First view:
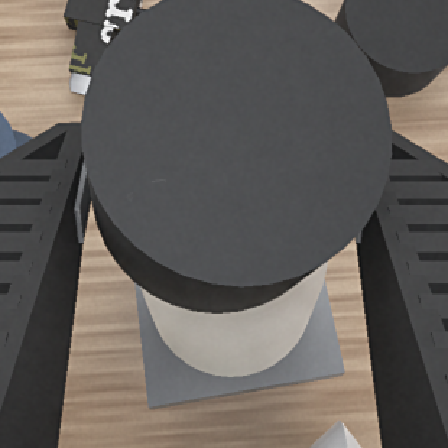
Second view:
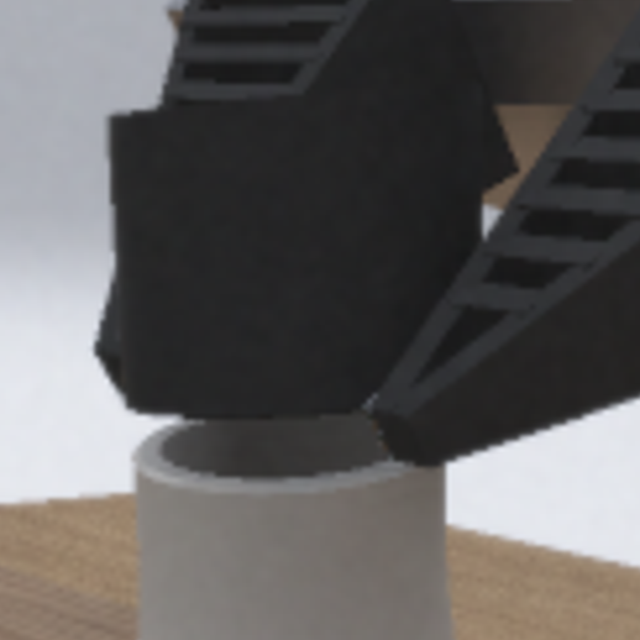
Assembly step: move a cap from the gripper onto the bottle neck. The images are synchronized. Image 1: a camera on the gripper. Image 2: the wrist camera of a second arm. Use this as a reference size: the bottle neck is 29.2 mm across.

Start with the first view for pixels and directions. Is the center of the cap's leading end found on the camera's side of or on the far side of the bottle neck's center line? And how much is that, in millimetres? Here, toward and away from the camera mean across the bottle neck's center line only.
camera's side, 0.2 mm

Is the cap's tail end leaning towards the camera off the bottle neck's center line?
yes

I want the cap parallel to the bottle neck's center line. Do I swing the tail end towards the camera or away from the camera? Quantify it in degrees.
away, 5°

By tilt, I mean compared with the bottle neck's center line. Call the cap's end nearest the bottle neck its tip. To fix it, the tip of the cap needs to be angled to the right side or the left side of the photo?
It needs to be angled to the right side.

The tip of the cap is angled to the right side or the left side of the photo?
It is angled to the left side.

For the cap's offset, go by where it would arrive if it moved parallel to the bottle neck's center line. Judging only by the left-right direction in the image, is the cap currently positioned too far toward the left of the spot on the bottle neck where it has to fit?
Yes

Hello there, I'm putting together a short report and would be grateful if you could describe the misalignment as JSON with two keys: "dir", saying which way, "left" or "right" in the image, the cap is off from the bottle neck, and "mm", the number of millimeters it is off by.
{"dir": "left", "mm": 2.0}

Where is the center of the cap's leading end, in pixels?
(216, 183)

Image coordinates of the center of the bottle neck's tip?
(230, 192)

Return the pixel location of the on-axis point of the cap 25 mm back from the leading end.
(237, 127)

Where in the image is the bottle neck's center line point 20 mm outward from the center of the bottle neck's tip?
(230, 138)

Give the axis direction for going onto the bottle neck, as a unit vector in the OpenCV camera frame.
[0.01, 0.50, 0.87]

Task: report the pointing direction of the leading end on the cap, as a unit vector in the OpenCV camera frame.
[-0.10, 0.42, 0.90]

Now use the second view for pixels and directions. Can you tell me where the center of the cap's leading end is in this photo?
(300, 394)

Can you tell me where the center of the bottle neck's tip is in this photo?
(286, 441)

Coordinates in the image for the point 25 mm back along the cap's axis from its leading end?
(291, 114)

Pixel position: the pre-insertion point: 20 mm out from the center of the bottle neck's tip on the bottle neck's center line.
(278, 227)

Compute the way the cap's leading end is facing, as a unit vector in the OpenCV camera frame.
[0.08, 0.97, 0.24]

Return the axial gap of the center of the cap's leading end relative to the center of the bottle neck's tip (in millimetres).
4.7 mm

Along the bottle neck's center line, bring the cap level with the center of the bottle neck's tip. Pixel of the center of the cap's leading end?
(302, 444)

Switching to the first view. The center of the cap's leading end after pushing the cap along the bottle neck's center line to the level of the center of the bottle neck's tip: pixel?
(216, 194)

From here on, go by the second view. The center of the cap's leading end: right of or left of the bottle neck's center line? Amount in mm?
right, 1.5 mm

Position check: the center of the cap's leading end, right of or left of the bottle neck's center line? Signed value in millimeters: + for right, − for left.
1.5
